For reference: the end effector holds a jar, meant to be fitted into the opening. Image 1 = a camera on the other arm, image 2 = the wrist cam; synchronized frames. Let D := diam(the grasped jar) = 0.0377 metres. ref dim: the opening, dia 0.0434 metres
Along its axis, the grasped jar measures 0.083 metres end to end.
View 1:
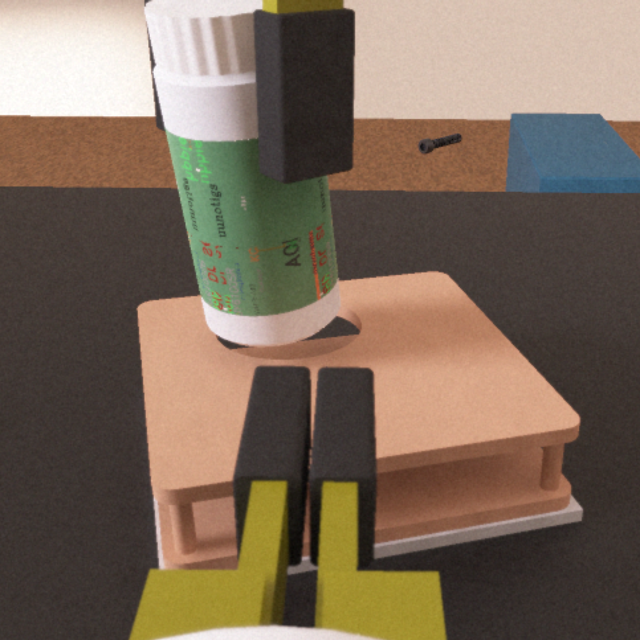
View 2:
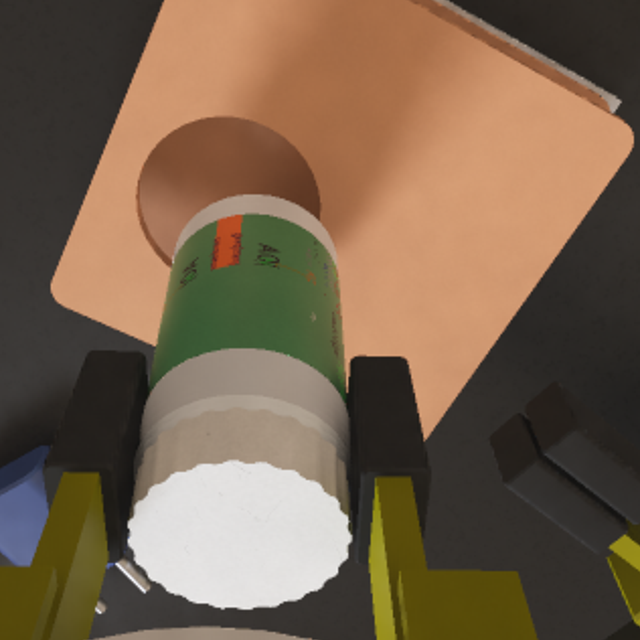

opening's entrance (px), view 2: [228, 208]
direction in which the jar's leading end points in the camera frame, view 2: [-0.03, -0.62, 0.78]
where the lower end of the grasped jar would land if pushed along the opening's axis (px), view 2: [259, 246]

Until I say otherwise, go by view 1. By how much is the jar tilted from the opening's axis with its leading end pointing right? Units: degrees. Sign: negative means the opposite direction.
5

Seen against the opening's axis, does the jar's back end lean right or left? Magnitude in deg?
5° left
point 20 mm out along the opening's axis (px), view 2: [218, 242]
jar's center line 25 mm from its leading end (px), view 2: [252, 326]
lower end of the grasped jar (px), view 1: [274, 313]
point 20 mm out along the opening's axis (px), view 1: [285, 263]

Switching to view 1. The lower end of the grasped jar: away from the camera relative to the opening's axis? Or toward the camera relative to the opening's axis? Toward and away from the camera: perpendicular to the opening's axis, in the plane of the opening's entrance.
toward

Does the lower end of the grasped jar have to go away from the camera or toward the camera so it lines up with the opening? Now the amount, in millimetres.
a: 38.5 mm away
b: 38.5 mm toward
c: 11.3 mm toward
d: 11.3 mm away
d
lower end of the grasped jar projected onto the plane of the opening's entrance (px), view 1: [276, 343]
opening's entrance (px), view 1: [289, 326]

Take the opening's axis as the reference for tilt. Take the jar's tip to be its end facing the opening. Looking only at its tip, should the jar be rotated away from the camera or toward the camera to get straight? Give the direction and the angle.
Toward the camera, 6°
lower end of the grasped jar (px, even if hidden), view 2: [256, 263]

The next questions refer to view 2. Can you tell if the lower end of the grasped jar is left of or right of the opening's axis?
right
